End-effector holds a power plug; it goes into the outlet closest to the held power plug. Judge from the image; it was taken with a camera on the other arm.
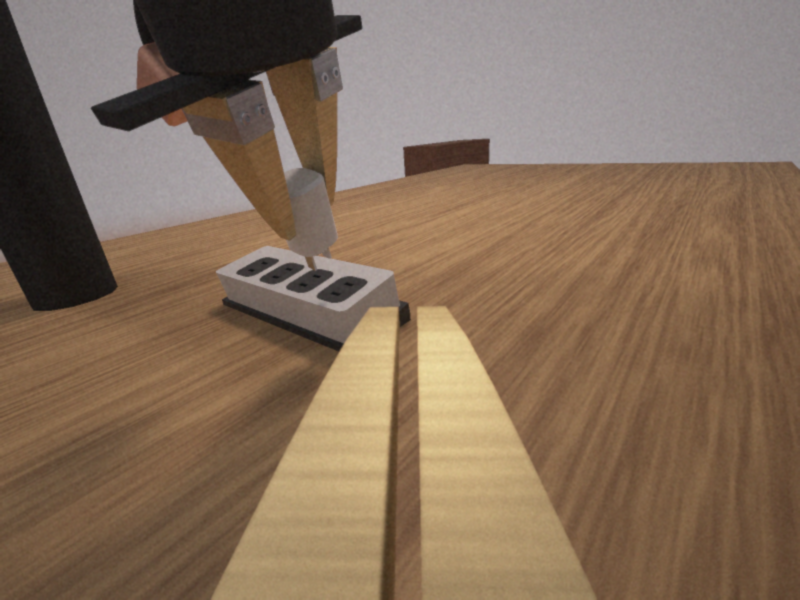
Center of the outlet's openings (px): [342, 288]
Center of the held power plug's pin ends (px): [320, 263]
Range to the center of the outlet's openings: 24.8 cm
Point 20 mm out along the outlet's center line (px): [334, 261]
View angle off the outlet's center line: 63°
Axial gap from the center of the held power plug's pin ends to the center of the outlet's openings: 22.0 mm
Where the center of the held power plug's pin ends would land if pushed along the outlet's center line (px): [329, 293]
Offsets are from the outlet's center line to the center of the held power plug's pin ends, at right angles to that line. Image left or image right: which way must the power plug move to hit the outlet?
Image right
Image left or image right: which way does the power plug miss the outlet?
Image left
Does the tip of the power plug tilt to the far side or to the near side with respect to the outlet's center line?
Far side
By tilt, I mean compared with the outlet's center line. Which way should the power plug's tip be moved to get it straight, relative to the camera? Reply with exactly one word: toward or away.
toward
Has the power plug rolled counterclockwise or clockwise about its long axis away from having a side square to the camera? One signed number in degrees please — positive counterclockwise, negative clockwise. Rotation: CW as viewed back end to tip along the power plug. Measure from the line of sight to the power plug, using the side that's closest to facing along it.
34
